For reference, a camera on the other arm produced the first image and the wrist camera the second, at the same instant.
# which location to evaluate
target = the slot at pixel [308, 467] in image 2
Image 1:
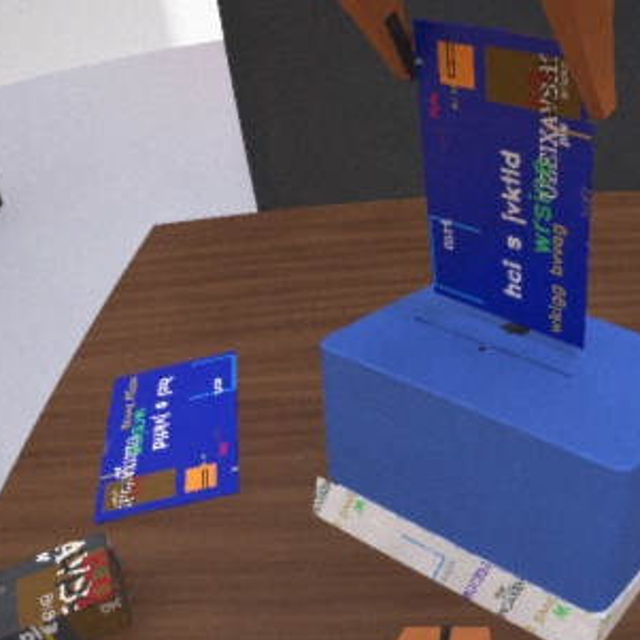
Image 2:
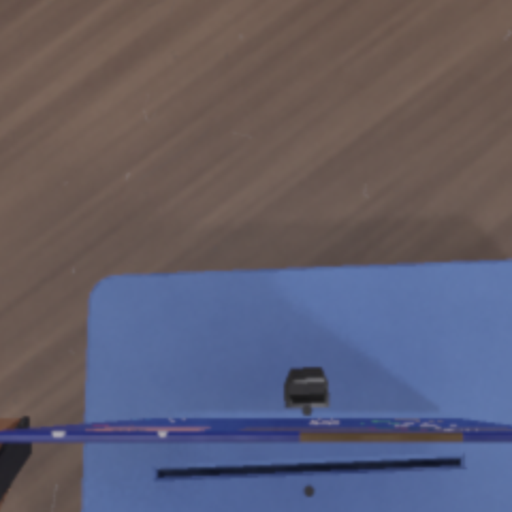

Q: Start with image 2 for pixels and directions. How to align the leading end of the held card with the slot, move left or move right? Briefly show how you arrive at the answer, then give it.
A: Tip at [304, 420], slot at [308, 467]
Gap along the axis ≈ 5.3 mm
Pushed straight in, it lands at [305, 424]
Its miss has a component of 3.5 px left
Scale that way ≈ 5.55 px/mm
Offset = 3.5 / 5.55 = 0.6 mm
So: Right
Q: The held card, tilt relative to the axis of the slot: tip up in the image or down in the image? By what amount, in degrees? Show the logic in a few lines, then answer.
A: Tip at [304, 420]
50 mm back along its center line: [290, 427]
If it were straight, that would be at [286, 365]
The difference has a component of 61.1 px down in the image
At about 7.79 px/mm, that's 61.1 / 7.79 = 7.8 mm
Its tail end leans asin(7.8 / 50) = 9° that way, so its tip points up in the image
So: Up, 9 deg
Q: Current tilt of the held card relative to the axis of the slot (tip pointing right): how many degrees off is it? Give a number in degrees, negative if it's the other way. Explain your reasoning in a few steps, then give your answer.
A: Tip at [304, 420]
50 mm back along its center line: [290, 427]
If it were straight, that would be at [286, 365]
The difference has a component of 4.7 px right
At about 7.83 px/mm, that's 4.7 / 7.83 = 0.6 mm
Its tail end leans asin(0.6 / 50) = 1° that way, so its tip points left
So: -1
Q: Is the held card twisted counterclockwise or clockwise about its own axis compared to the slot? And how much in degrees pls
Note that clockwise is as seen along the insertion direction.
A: Clockwise, 2 deg
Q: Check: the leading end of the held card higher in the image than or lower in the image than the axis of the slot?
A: Higher
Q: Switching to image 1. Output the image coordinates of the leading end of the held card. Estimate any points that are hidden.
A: [505, 318]
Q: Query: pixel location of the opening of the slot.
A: [490, 344]
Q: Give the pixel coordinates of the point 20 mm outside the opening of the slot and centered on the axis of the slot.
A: [494, 280]
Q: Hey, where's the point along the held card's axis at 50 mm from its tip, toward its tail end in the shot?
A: [501, 161]
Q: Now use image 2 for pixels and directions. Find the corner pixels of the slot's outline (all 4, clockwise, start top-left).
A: [160, 468], [456, 456], [457, 465], [160, 477]
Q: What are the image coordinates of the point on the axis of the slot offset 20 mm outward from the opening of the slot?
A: [303, 454]
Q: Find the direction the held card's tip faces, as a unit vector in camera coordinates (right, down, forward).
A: [0.00, 0.12, 0.99]
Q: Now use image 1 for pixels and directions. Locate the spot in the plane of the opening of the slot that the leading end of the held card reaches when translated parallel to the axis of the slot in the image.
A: [504, 334]
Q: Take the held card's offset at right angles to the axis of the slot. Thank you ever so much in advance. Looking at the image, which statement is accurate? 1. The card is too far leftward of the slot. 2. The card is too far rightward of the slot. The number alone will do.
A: 2
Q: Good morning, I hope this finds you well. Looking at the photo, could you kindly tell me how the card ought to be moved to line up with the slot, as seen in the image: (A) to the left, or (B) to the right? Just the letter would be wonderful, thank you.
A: A
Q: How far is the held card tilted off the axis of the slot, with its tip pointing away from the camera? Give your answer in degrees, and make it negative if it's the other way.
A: +8
